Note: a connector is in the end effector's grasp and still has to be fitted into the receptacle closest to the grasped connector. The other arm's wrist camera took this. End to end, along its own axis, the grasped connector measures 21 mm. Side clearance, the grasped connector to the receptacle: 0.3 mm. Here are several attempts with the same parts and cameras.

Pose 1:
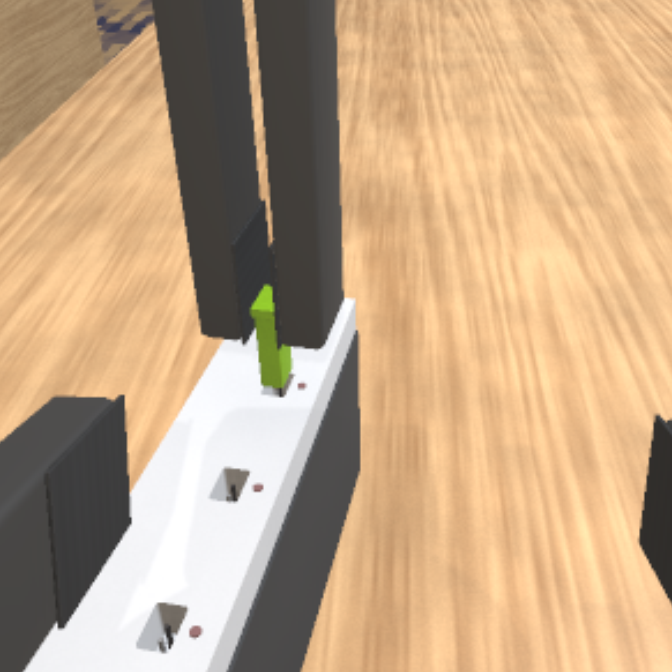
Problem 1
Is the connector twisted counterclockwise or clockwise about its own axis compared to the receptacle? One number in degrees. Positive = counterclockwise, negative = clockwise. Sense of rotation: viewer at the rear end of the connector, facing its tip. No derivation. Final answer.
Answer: 0
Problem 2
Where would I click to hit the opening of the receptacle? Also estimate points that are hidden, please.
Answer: (277, 383)
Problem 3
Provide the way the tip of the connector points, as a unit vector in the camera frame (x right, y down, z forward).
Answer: [-0.01, 0.83, 0.55]

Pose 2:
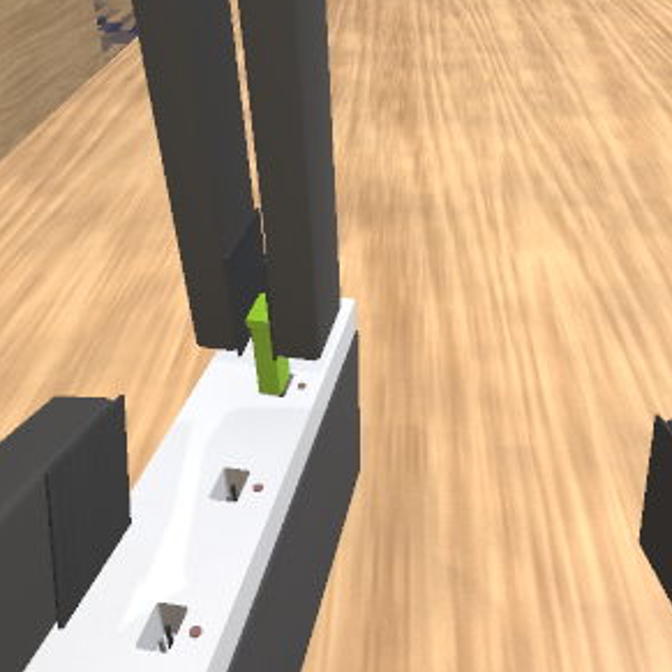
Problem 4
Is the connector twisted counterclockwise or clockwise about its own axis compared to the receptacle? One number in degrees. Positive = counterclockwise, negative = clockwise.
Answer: 0
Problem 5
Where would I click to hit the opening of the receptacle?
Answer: (277, 383)
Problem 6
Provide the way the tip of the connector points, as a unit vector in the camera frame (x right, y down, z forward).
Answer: [0.00, 0.80, 0.60]

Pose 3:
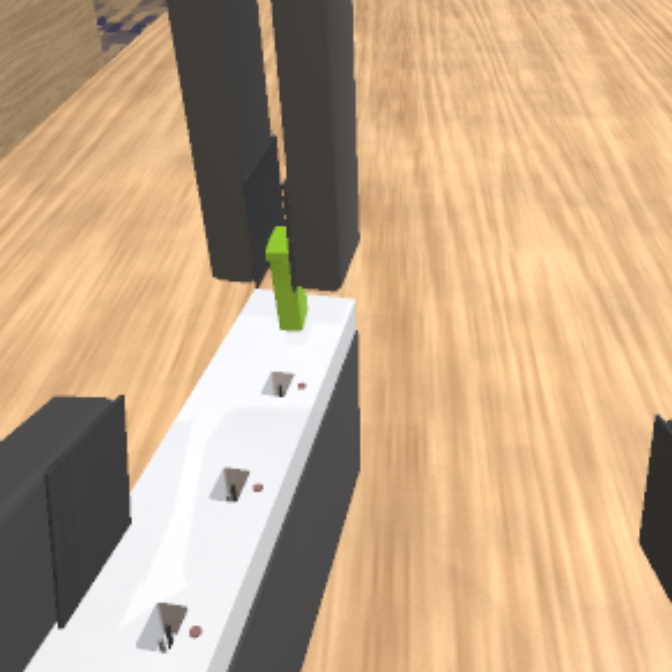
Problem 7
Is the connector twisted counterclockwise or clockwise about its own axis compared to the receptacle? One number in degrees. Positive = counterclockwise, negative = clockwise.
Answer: 6
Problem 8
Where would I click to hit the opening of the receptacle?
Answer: (277, 383)
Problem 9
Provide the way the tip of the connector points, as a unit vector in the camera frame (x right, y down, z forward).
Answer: [0.03, 0.77, 0.64]

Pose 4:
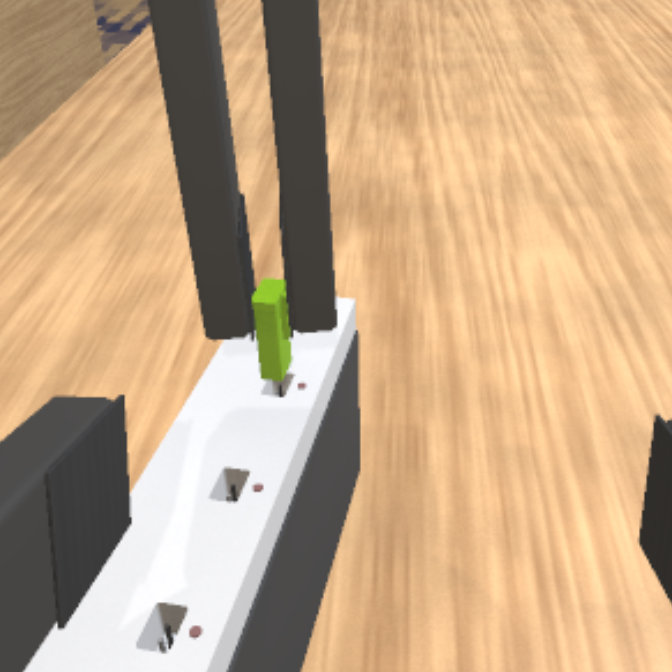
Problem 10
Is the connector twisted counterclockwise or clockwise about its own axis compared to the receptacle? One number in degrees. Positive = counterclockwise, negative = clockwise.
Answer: 0
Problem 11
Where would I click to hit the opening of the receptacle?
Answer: (277, 383)
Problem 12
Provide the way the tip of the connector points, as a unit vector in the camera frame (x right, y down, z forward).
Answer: [-0.01, 0.83, 0.56]

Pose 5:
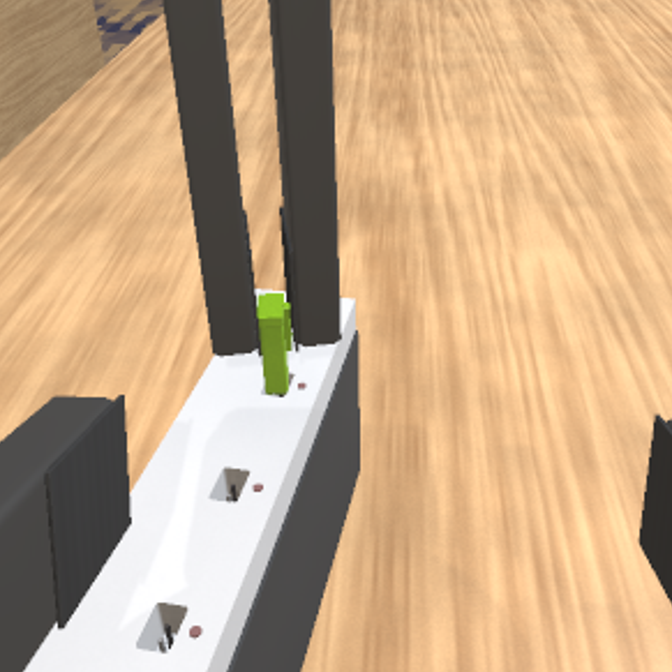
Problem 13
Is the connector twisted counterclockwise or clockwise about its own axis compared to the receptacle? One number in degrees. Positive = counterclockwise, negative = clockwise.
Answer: 15
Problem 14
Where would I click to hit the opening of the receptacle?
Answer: (277, 383)
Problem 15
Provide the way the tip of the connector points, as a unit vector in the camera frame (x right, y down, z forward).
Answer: [-0.01, 0.83, 0.55]

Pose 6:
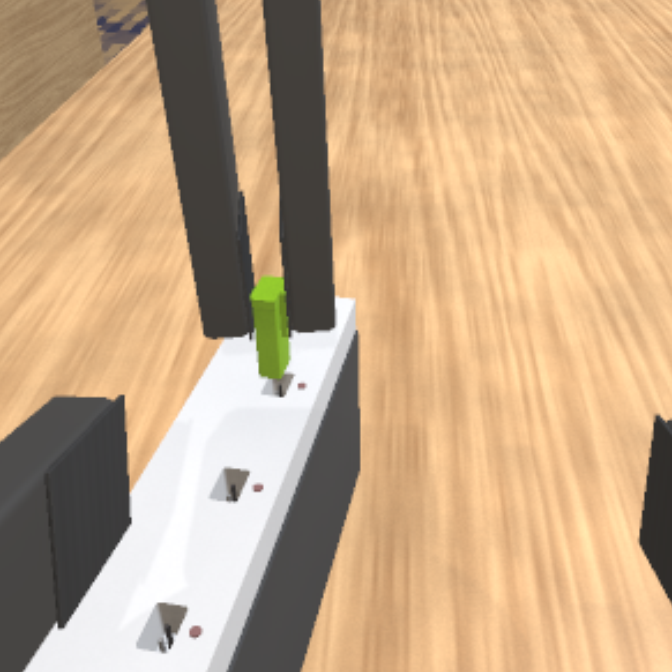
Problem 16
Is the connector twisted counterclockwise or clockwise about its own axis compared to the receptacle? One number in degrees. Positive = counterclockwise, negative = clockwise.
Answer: 0
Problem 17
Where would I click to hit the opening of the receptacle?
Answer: (277, 383)
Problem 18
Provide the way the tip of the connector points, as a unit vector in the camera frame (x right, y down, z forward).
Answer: [-0.02, 0.83, 0.56]
